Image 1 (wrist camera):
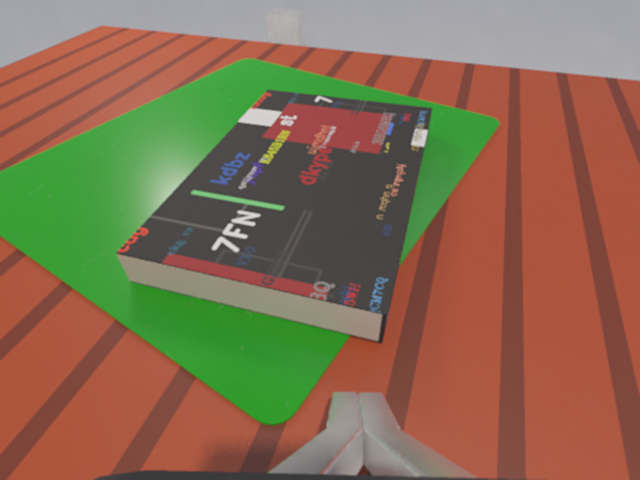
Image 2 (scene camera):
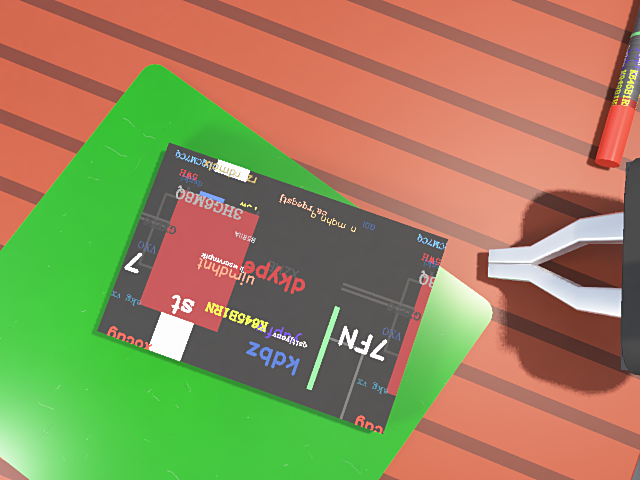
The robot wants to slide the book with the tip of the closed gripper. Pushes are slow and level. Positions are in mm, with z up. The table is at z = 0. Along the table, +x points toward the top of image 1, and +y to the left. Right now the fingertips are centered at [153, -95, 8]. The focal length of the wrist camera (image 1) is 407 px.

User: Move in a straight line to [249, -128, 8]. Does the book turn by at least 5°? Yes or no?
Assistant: Yes
